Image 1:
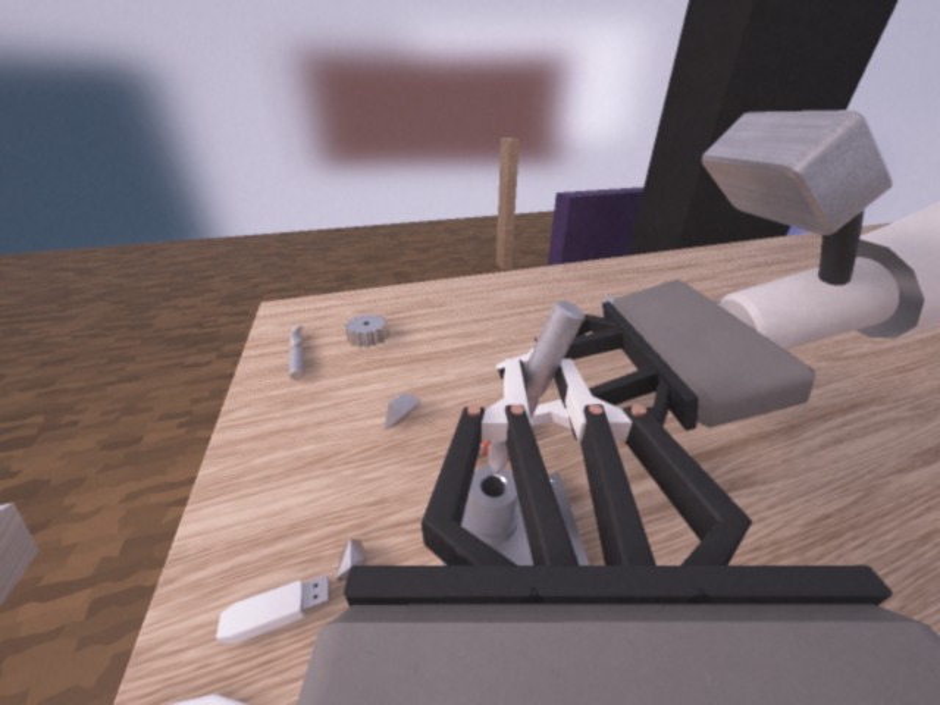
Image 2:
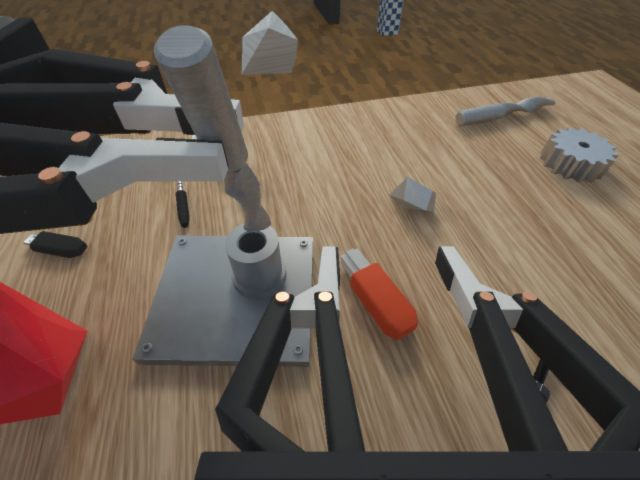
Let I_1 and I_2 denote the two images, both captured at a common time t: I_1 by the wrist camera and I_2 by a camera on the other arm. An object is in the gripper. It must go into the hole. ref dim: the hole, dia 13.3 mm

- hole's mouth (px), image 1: (493, 485)
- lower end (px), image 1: (494, 463)
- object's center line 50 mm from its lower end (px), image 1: (528, 392)
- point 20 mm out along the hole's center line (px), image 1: (494, 460)
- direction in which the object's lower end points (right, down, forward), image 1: [-0.28, 0.80, 0.52]
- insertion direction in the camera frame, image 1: [0.00, 0.84, 0.55]
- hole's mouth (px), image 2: (251, 241)
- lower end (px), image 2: (257, 225)
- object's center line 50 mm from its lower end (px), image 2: (231, 161)
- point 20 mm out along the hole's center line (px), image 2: (245, 213)
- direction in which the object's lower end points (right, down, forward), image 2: [0.02, 0.39, 0.92]
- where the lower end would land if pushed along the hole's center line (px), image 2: (260, 242)
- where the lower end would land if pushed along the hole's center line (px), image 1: (493, 478)
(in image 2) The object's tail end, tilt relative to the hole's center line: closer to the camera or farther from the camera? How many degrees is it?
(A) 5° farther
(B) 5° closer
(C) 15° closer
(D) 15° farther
C
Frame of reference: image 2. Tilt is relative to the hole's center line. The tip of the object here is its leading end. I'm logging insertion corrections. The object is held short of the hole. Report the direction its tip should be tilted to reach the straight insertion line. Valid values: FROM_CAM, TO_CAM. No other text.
TO_CAM
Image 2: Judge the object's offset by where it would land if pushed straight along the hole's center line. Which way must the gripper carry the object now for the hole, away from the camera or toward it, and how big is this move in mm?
Away from the camera, 2 mm.
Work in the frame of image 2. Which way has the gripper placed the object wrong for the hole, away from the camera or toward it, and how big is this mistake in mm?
Toward the camera, 2 mm.
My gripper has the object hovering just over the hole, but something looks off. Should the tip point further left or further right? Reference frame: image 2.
Further left.
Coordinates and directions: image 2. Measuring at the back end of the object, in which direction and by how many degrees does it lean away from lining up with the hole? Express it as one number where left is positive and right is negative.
+6°
